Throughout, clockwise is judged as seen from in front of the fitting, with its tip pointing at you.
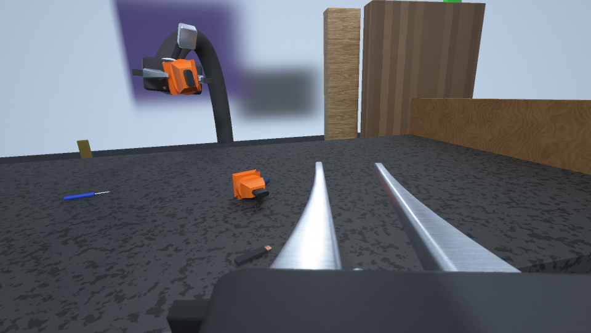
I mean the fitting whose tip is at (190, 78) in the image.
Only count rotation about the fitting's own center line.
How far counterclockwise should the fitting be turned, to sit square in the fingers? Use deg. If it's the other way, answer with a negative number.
-15

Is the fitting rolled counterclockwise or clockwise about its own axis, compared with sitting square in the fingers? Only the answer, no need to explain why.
counterclockwise

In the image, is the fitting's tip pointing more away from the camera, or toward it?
toward
